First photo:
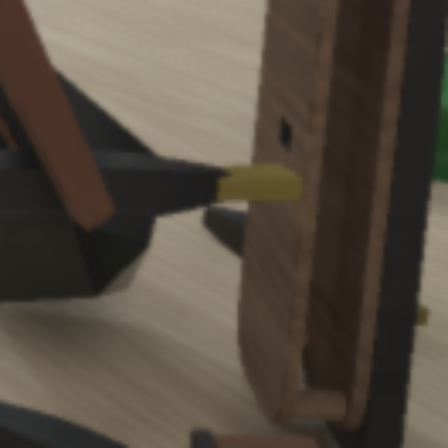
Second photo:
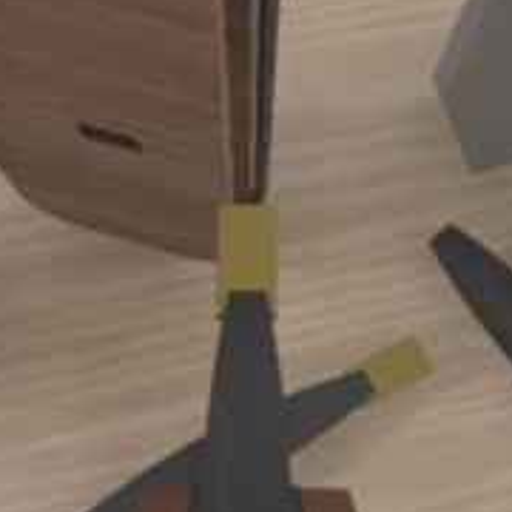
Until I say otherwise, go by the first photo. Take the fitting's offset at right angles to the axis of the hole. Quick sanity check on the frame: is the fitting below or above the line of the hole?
Below

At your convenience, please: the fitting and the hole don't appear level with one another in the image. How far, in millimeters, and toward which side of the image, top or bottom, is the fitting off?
Toward the bottom, 7.6 mm

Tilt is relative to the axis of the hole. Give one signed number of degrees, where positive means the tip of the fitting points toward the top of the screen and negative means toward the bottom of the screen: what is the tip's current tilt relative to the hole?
4

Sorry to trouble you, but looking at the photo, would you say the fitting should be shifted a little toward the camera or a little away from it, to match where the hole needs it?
away

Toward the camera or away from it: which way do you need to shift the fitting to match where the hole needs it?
Away

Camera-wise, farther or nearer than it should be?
Nearer

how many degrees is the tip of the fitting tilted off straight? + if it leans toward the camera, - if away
-16°

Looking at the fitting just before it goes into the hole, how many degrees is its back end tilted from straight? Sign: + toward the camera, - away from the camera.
+16°
